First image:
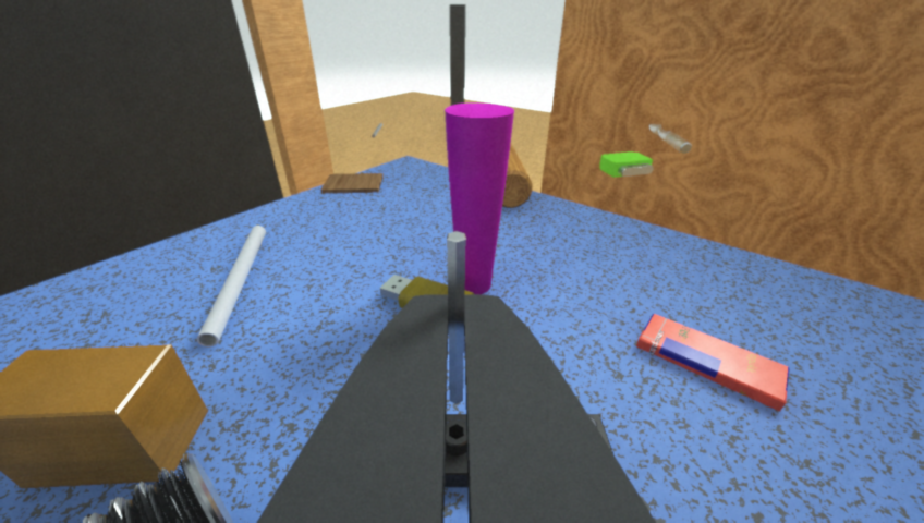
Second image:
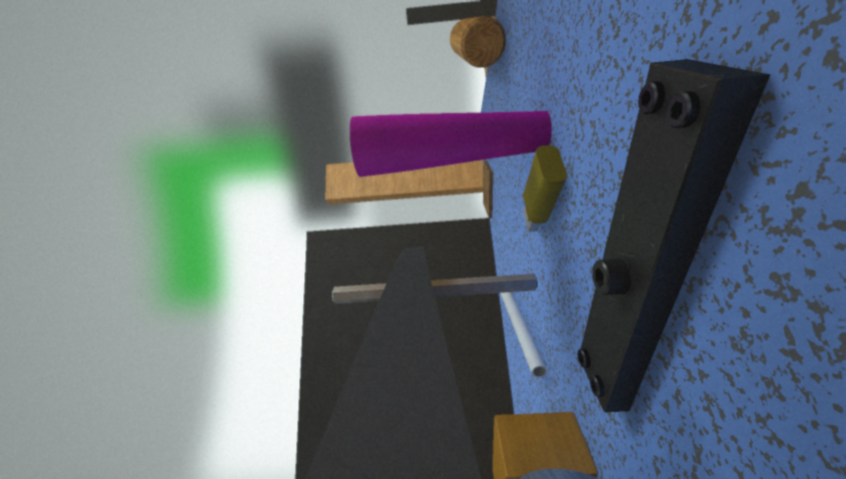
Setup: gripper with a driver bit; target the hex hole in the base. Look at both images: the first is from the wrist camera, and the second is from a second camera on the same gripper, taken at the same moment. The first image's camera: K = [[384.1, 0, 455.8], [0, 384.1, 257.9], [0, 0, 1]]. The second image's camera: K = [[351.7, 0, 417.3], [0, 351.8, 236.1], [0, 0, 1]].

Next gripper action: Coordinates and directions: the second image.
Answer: It's lined up and straight, so guide it straight in.
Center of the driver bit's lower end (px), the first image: [456, 398]
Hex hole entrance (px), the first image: [456, 431]
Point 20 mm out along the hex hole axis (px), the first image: [456, 385]
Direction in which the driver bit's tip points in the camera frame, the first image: [0.00, 0.84, 0.54]
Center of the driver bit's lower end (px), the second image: [535, 282]
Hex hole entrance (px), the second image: [599, 277]
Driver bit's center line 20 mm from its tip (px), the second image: [453, 287]
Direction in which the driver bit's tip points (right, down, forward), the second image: [1.00, -0.07, -0.05]
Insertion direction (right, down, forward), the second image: [1.00, -0.07, -0.05]
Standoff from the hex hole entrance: 15 mm
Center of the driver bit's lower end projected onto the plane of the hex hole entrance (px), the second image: [599, 277]
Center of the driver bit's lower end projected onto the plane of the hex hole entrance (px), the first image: [456, 432]
